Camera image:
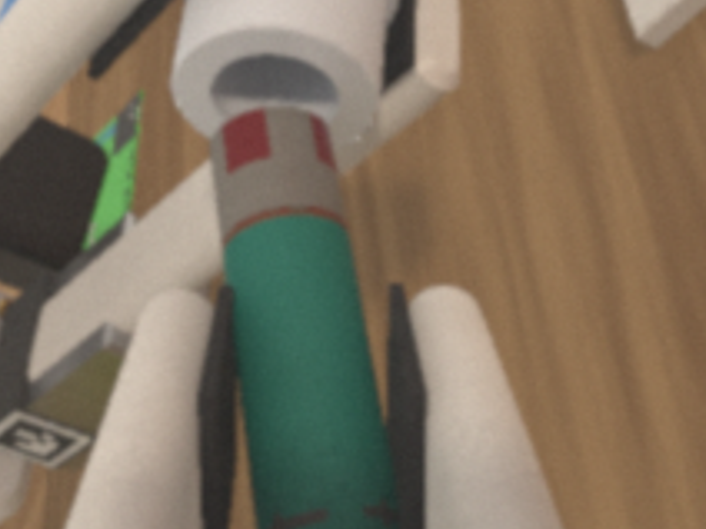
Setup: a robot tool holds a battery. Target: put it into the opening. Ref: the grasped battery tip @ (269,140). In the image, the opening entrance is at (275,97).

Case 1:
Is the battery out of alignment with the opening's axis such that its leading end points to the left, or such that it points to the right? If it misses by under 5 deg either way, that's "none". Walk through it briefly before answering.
Leading end at (269,140)
30 mm back along its center line: (305,372)
If it were straight, that would be at (239,368)
The difference has a component of 66.3 px to the right
At about 9.67 px/mm, that's 66.3 / 9.67 = 6.9 mm
Its tail end leans asin(6.9 / 30) = 13° that way, so its leading end points to the left
So: left

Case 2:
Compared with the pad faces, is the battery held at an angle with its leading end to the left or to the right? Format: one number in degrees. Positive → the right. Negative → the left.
-8

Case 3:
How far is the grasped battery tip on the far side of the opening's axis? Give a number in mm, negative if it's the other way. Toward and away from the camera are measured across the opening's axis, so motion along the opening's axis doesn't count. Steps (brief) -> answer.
Leading end at (269,140), opening at (275,97)
Gap along the axis ≈ 3.9 mm
Pushed straight in, it lands at (273,115)
Its miss has a component of 17.5 px further from the camera
Scale that way ≈ 5.41 px/mm
Offset = 17.5 / 5.41 = 3.2 mm
So: 3.2

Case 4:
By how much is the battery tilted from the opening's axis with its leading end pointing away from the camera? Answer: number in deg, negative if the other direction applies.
-1

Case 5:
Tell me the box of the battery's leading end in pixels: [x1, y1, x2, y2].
[208, 103, 330, 175]

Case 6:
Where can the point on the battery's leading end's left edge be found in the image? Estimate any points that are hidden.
(208,144)

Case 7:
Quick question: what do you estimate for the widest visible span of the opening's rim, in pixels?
130

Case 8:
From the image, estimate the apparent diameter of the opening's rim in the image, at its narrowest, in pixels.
83

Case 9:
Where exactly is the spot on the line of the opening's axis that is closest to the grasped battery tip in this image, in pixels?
(271,123)
